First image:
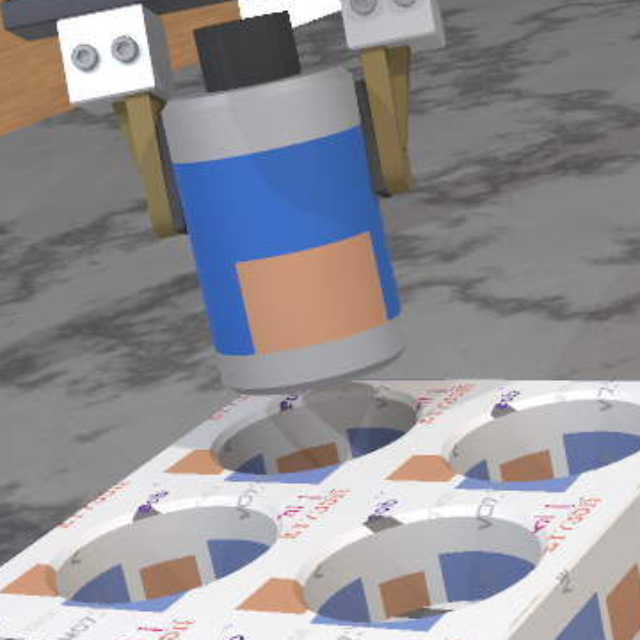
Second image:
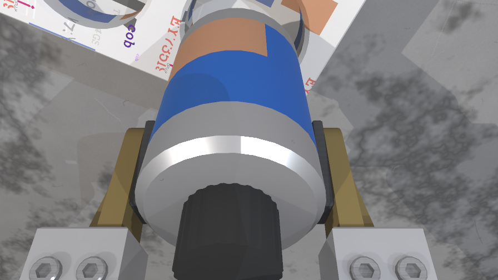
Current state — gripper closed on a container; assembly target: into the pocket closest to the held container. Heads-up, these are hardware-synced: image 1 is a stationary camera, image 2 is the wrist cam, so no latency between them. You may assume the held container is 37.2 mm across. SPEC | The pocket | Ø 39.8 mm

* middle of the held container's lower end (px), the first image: (317, 370)
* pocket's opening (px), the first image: (316, 429)
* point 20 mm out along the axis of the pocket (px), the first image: (295, 334)
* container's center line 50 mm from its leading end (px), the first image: (263, 122)
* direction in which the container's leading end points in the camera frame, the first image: [0.20, 0.96, 0.20]
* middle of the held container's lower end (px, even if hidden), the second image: (237, 64)
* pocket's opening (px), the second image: (244, 36)
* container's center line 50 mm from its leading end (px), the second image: (232, 184)
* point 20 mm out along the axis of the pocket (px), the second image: (242, 60)
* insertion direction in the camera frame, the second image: [0.02, -0.57, 0.82]
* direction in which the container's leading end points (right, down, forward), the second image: [0.00, -0.66, 0.75]
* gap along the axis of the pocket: 10.1 mm
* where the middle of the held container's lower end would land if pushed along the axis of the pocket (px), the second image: (239, 52)
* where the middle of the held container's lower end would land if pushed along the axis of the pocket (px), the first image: (328, 418)
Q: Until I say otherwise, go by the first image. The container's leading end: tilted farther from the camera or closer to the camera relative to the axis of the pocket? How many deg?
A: closer, 7°
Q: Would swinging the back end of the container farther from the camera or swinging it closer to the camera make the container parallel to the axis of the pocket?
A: closer
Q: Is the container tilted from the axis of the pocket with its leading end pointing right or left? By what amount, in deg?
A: 0°
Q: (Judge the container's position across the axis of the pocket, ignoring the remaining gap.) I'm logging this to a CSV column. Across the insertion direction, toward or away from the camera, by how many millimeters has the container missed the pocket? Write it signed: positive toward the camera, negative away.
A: -4.9
